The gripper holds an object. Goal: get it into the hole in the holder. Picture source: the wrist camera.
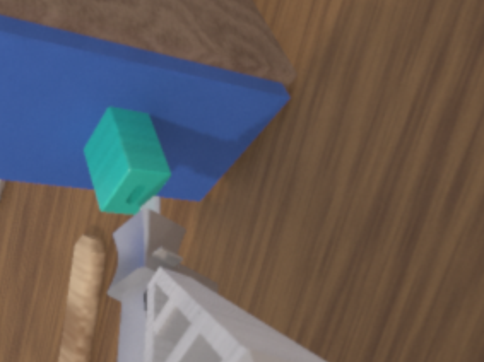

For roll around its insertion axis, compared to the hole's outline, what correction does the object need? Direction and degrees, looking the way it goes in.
Counterclockwise 10°

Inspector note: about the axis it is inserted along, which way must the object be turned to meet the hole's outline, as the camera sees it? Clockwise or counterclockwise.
counterclockwise

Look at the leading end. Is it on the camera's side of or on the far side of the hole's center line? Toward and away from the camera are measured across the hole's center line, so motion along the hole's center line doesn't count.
Camera's side

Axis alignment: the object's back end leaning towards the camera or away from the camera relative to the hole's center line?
Towards

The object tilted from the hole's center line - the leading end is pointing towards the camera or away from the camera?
Away

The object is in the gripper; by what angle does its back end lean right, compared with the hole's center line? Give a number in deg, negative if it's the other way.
-15

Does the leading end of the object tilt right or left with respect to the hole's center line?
Right
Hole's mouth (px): [135, 194]
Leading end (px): [150, 203]
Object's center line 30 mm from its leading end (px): [143, 353]
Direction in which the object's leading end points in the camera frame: [0.10, -0.75, 0.66]
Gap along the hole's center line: 4.0 mm
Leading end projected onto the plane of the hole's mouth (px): [144, 186]
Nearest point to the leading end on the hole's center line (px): [141, 211]
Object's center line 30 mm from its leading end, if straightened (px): [203, 359]
